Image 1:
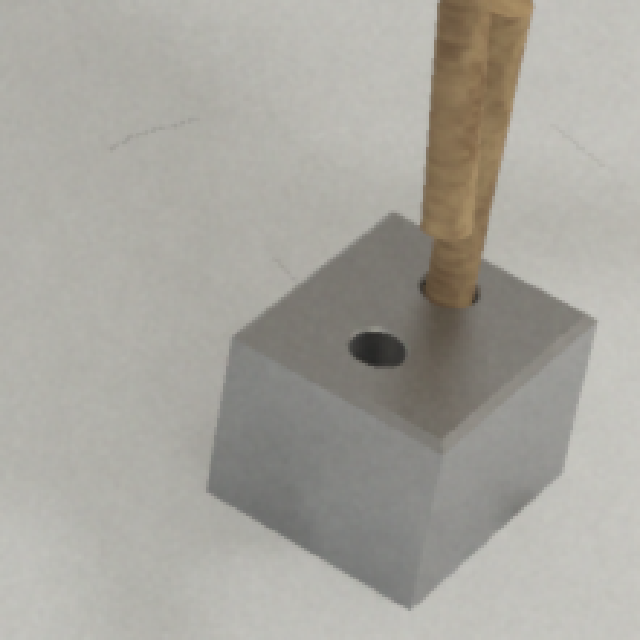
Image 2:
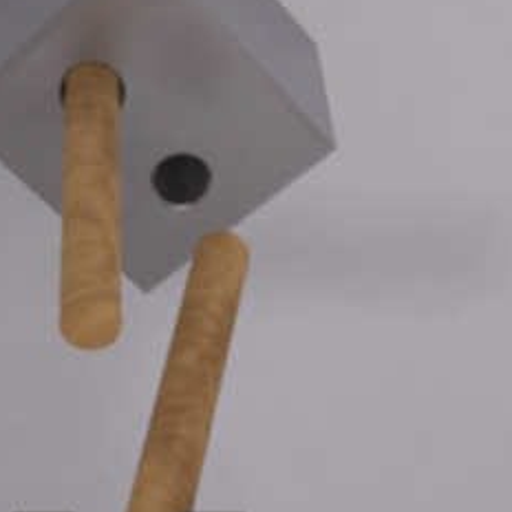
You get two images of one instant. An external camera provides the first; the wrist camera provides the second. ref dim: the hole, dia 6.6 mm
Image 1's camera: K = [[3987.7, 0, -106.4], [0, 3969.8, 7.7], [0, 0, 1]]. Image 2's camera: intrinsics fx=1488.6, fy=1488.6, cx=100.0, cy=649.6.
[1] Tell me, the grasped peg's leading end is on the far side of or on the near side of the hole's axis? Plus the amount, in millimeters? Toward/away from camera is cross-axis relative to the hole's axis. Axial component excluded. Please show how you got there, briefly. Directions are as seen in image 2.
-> Image 2: tip at [222, 254], hole at [181, 181]
Image 1: tip at [446, 228], hole at [378, 347]
Let g be the gap along the axis, d the offset away from image 2's camera, and s the offset to the right in image 2
s ≈ 3.8 mm
In image 2 it looks 7.5 mm out along the axis: 0.53 g + 0.85 d - 0.02 s = 7.5
In image 1 it looks 14.4 mm out along the axis: 0.78 g - 0.28 d - 0.56 s = 14.4
Solving: g = 19.9 mm, d = -3.5 mm
Answer: Near side, 3.5 mm

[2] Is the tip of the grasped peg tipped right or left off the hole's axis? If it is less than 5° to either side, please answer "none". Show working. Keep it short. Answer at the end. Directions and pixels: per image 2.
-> Tip at [222, 254]
30 mm back along its center line: [174, 451]
If it were straight, that would be at [239, 447]
The difference has a component of 65.8 px left
At about 10.99 px/mm, that's 65.8 / 10.99 = 6.0 mm
Its tail end leans asin(6.0 / 30) = 12° that way, so its tip points right
Answer: Right

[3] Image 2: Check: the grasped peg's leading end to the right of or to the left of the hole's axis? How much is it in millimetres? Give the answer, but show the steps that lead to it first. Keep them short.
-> Tip at [222, 254], hole at [181, 181]
Gap along the axis ≈ 20.0 mm
Pushed straight in, it lands at [212, 150]
Its miss has a component of 33.5 px right
Scale that way ≈ 8.83 px/mm
Offset = 33.5 / 8.83 = 3.8 mm
Answer: Right, 3.8 mm
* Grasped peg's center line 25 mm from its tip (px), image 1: [463, 24]
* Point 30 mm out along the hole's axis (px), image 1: [418, 139]
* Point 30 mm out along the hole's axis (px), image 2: [192, 344]
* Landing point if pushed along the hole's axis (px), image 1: [418, 365]

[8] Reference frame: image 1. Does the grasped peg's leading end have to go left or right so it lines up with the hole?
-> Left

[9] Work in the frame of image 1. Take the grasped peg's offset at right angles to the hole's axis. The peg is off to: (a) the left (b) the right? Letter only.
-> b
